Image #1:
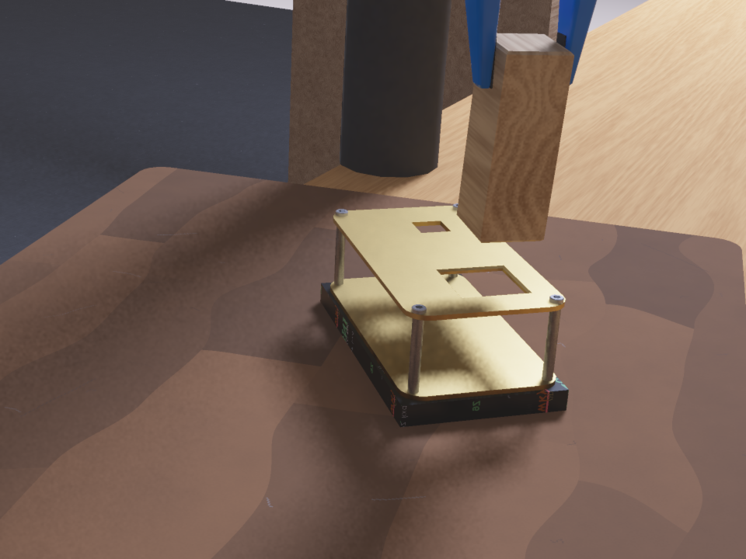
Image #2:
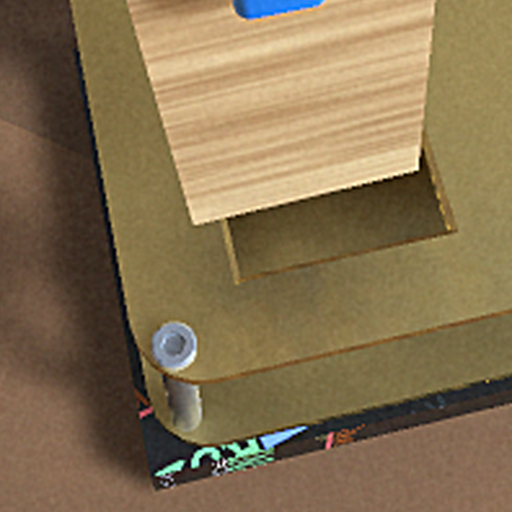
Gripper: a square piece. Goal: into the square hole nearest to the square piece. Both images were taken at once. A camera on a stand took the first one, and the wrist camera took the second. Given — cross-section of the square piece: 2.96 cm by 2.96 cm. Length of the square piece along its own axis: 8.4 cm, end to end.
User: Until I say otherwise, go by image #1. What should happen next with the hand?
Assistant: Tilt the square piece's top 3 degrees left and 3 degrees away from the camera, pivoting on its tip. Shift the square piece 4.9 mm left and 5.4 mm away from the camera. Then slide it straight in.

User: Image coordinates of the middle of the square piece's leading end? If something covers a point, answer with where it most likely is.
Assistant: (499, 229)

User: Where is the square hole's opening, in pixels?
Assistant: (483, 281)

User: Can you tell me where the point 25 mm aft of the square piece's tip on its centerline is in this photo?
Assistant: (507, 176)

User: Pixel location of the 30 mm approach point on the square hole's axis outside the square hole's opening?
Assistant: (489, 218)

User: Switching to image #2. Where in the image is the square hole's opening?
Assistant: (319, 152)

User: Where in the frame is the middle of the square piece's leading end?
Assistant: (279, 97)

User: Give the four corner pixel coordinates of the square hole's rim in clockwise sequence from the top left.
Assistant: (195, 81), (390, 40), (450, 227), (240, 275)

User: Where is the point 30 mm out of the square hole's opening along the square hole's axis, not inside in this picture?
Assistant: (326, 62)

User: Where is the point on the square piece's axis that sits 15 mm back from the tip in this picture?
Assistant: (274, 50)

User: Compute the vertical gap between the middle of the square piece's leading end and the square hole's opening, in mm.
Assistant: 27.3

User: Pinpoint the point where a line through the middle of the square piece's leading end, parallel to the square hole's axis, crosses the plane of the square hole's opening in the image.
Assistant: (278, 176)

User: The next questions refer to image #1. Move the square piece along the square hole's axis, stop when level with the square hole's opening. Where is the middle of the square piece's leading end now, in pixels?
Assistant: (493, 286)
